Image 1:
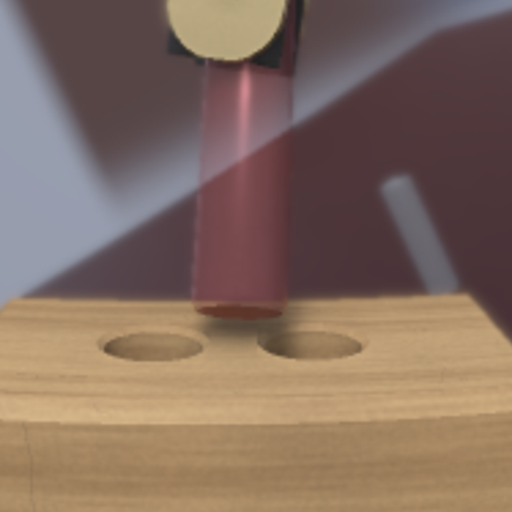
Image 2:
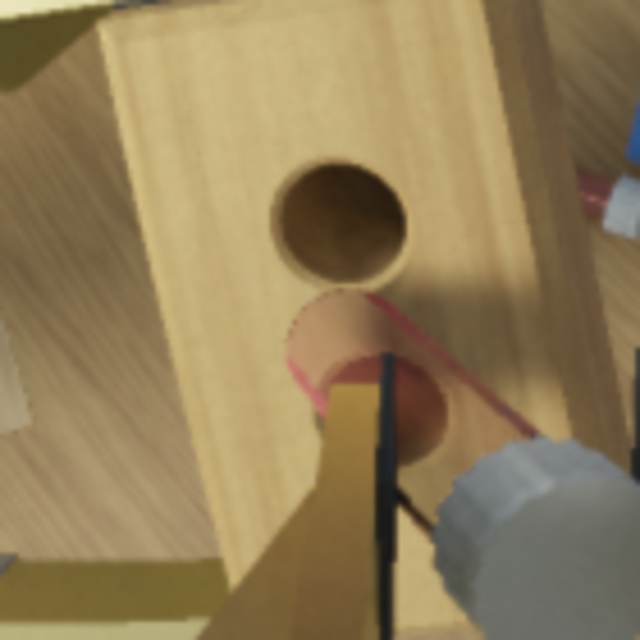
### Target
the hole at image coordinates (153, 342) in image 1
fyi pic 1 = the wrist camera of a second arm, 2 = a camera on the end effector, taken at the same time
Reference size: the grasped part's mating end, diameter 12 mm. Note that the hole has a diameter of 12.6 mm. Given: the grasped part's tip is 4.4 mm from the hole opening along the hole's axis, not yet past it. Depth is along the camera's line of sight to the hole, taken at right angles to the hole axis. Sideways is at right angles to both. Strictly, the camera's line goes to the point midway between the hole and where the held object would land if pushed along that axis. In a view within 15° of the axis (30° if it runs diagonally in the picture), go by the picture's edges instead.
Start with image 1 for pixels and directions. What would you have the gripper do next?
Swing the grasped part's tail end 3° to the left and 27° toward the viewer, pivoting on its tip. Move the grasped part 11 mm to the left and 1 mm away from the viewer. Then push it straight in.

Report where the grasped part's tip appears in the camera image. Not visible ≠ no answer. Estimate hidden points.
(238, 312)

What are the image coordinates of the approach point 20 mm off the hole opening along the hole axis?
(152, 190)

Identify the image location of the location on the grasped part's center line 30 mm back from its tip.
(248, 91)

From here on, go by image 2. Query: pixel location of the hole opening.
(341, 226)

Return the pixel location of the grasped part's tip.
(344, 344)

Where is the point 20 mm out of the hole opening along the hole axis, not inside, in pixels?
(293, 288)

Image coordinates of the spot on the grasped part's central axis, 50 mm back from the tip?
(543, 543)

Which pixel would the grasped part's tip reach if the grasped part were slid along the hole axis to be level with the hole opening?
(353, 329)

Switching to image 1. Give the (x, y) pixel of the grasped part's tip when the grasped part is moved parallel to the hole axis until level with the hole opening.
(238, 345)
